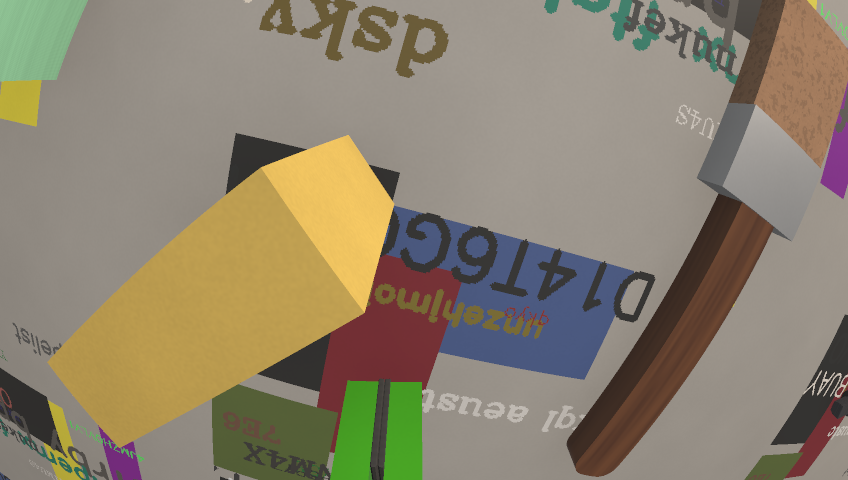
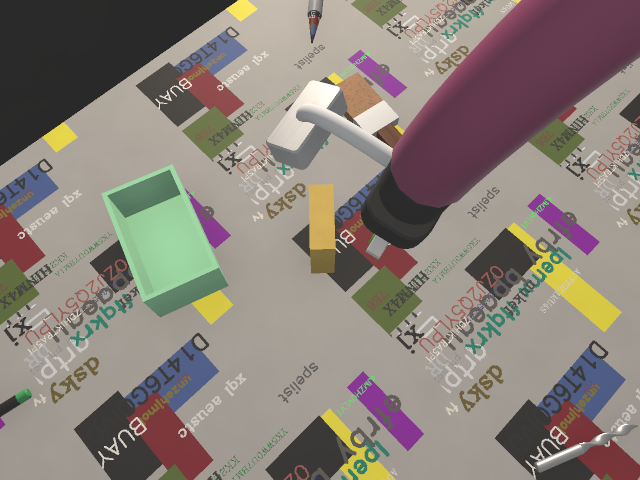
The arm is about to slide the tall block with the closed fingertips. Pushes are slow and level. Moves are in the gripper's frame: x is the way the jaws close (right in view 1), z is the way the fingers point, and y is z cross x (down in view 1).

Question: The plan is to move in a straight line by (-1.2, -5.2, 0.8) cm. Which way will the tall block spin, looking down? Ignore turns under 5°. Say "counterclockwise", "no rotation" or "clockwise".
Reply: counterclockwise
